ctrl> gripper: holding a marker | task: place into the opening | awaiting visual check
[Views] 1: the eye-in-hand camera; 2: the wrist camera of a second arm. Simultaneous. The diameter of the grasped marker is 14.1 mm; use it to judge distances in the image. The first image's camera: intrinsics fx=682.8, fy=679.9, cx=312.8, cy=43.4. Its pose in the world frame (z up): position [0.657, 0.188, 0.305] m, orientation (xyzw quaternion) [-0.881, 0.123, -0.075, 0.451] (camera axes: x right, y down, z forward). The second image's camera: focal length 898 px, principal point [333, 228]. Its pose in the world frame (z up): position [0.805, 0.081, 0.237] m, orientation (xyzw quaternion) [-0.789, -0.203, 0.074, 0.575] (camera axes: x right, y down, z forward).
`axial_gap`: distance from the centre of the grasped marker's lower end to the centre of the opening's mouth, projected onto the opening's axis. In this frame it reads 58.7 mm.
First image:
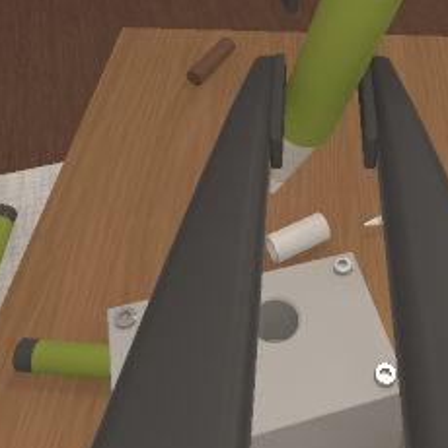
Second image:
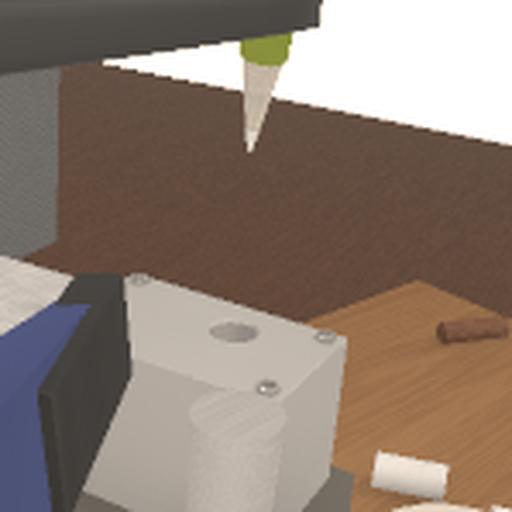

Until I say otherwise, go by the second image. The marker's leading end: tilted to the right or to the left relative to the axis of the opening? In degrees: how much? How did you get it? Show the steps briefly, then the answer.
Leading end at [249, 150]
30 mm back along its center line: [262, 58]
If it were straight, that would be at [258, 47]
The difference has a component of 5.3 px to the right
At about 3.6 px/mm, that's 5.3 / 3.6 = 1.5 mm
Its upper end leans asin(1.5 / 30) = 3° that way, so its leading end points to the left
Answer: 3 deg left

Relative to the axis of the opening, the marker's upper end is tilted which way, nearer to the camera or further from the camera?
Nearer

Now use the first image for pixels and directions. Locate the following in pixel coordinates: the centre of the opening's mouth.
[274, 318]

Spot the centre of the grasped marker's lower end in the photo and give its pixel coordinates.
[272, 190]

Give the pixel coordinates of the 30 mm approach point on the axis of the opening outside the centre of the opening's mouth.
[273, 258]

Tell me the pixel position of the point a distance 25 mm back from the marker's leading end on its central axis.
[296, 137]

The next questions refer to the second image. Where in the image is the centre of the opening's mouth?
[233, 330]

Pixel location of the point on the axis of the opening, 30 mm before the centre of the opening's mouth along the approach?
[241, 241]

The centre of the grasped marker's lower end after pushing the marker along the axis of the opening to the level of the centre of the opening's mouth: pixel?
[233, 330]

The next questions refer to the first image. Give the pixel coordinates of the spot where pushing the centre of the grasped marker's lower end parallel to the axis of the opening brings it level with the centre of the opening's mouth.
[274, 319]
